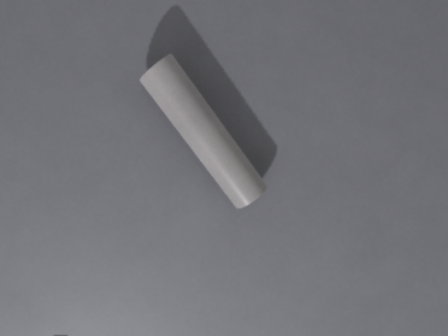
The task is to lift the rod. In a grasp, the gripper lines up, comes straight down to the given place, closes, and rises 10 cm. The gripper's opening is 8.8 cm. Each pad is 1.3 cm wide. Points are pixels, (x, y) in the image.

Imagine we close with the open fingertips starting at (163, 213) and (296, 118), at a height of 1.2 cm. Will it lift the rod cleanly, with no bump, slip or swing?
Yes
